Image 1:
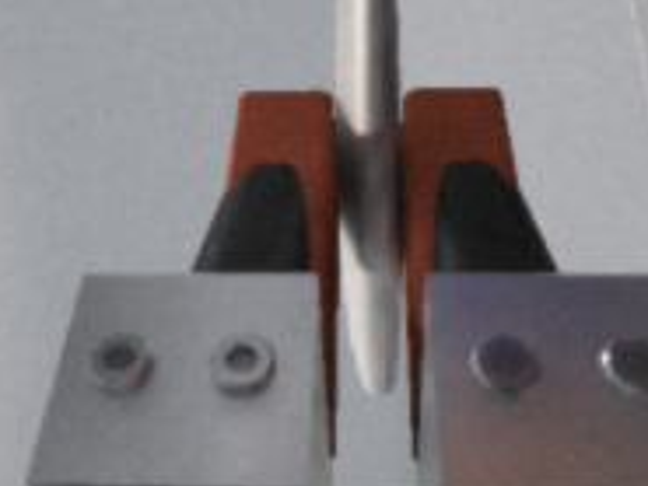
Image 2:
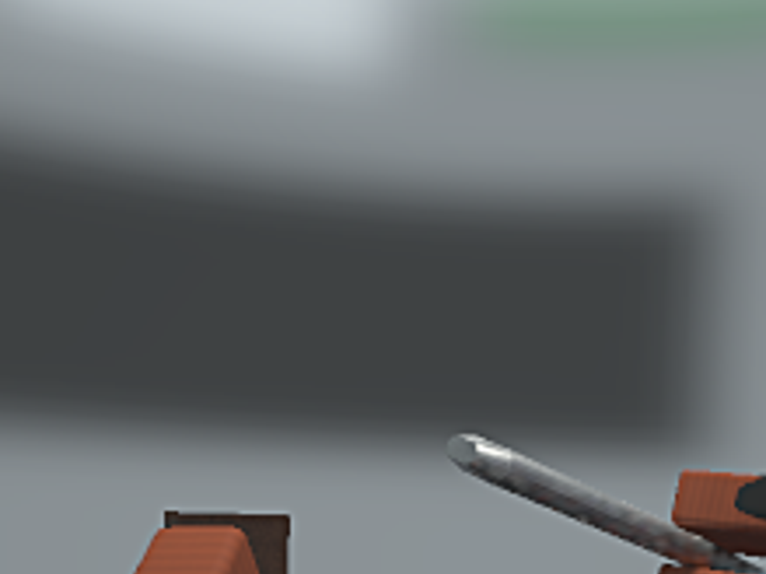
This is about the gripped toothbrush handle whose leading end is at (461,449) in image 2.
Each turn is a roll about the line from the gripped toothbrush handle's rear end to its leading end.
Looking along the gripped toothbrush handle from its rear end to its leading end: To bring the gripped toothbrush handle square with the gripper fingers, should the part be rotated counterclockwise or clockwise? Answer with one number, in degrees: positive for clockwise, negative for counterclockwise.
16
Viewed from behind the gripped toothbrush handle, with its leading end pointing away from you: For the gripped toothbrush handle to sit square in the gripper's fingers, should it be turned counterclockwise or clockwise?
clockwise
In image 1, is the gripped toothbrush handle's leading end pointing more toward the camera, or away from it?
away
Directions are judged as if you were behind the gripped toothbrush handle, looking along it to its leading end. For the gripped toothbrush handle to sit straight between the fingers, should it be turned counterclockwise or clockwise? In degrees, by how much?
clockwise, 16 degrees
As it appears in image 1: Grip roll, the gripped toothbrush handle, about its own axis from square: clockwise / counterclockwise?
counterclockwise
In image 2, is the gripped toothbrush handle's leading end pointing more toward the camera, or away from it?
toward
